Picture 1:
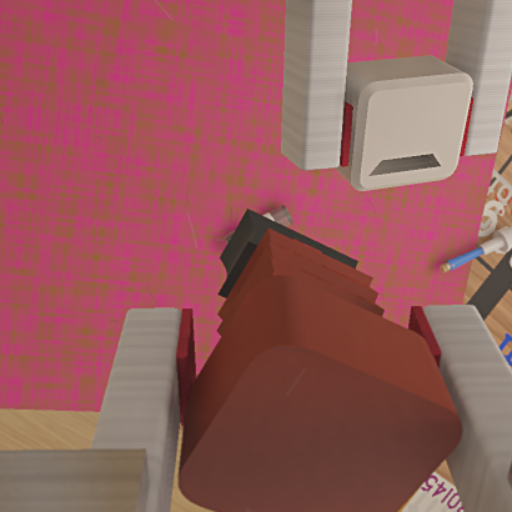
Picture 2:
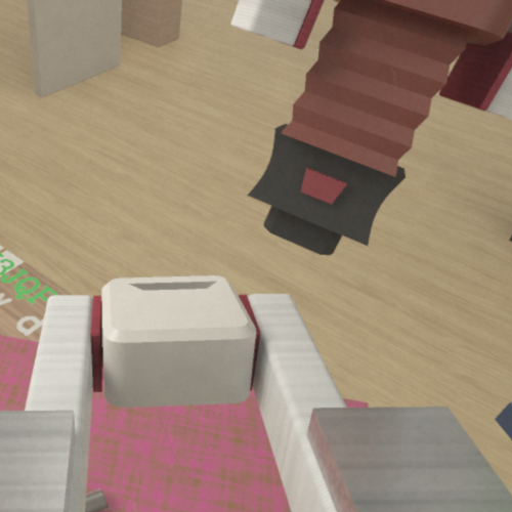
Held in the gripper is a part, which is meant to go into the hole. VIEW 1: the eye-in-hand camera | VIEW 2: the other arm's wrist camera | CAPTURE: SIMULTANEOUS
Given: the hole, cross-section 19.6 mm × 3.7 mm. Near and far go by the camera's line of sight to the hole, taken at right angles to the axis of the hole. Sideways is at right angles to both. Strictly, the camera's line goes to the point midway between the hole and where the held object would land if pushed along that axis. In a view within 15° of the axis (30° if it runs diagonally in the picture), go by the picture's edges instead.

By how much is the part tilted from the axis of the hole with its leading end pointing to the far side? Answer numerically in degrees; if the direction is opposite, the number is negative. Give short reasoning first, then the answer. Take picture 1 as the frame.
Leading end at (286, 244)
50 mm back along its center line: (305, 378)
If it were straight, that would be at (385, 386)
The difference has a component of 49.3 px to the near side
At about 3.99 px/mm, that's 49.3 / 3.99 = 12.4 mm
Its tail end leans asin(12.4 / 50) = 14° that way, so its leading end points to the far side
Answer: 14

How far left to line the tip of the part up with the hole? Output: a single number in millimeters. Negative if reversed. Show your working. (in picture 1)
Leading end at (286, 244), hole at (406, 164)
Gap along the axis ≈ 3.7 mm
Pushed straight in, it lands at (281, 236)
Its miss has a component of 140.8 px left
Scale that way ≈ 4.29 px/mm
Offset = 140.8 / 4.29 = 32.8 mm
Answer: -32.8

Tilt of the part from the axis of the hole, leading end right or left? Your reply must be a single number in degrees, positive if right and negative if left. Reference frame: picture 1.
10

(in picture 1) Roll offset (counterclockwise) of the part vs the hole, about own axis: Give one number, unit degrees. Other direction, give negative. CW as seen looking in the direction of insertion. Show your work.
Across its leading end, its midline runs from (256, 230) to (316, 258)
Matched to the hole, that would run from (252, 244) to (320, 243)
So it's rolled about 28° clockwise
Answer: -28
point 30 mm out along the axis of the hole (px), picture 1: (478, 223)
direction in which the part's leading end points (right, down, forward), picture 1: [0.00, -0.50, 0.87]
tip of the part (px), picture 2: (295, 242)
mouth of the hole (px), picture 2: (174, 285)
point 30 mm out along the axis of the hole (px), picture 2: (178, 143)
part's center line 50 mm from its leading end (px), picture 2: (403, 18)
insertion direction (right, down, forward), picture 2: [0.01, 0.91, 0.41]
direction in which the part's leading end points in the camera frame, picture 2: [-0.28, 0.85, 0.45]
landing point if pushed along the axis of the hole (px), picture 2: (293, 256)
